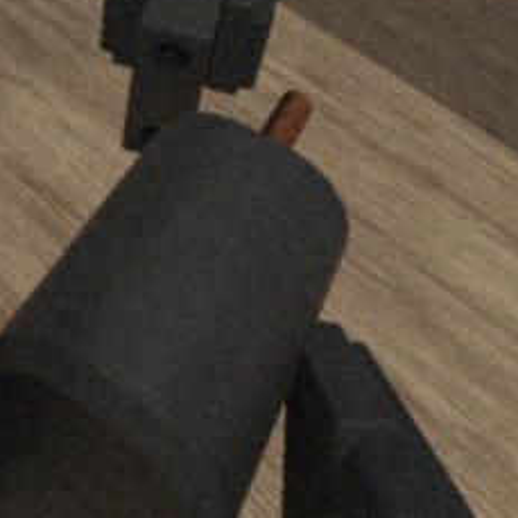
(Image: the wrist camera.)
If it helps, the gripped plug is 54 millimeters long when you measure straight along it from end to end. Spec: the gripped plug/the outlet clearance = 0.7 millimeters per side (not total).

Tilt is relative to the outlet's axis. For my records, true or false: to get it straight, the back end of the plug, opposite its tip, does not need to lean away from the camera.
False
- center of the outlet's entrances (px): [162, 99]

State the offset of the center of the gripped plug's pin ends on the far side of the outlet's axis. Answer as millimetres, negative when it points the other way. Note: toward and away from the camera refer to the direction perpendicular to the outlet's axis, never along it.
2.1
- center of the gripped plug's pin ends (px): [281, 151]

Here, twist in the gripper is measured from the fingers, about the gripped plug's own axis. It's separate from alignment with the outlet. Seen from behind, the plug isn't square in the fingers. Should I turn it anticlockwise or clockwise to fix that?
anticlockwise
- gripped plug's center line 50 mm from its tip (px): [94, 482]

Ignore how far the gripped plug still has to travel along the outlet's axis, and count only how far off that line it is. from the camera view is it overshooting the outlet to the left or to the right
to the right

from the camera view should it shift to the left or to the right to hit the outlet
to the left
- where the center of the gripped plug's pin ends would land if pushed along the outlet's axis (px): [282, 139]

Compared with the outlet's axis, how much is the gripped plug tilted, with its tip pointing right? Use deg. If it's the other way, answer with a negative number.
16

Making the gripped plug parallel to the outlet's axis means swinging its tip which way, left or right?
left

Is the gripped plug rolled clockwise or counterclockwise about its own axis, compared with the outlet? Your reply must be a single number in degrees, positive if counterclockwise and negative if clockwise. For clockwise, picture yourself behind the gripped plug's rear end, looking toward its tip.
0

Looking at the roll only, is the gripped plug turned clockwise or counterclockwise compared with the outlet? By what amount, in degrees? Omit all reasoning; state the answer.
0°
